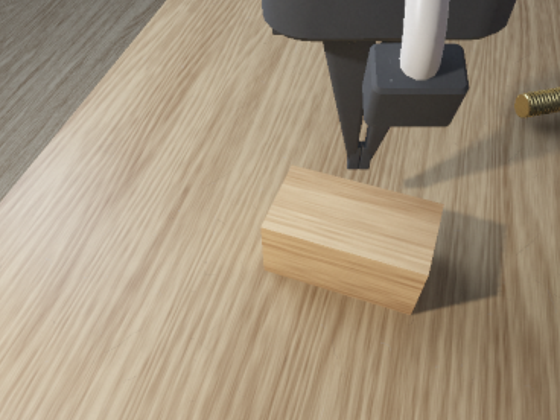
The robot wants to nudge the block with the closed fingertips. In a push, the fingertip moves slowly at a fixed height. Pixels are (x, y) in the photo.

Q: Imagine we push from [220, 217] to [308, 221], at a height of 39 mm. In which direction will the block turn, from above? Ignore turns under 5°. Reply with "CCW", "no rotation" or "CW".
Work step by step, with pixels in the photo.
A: In the photo, it goes mostly right.
The center of mass is at [349, 238]. Projected to the push's height, it's at [352, 222].
The push's line passes through the center of mass.
Pushing right, through the center of mass, slides it with almost no turn.
Answer: no rotation
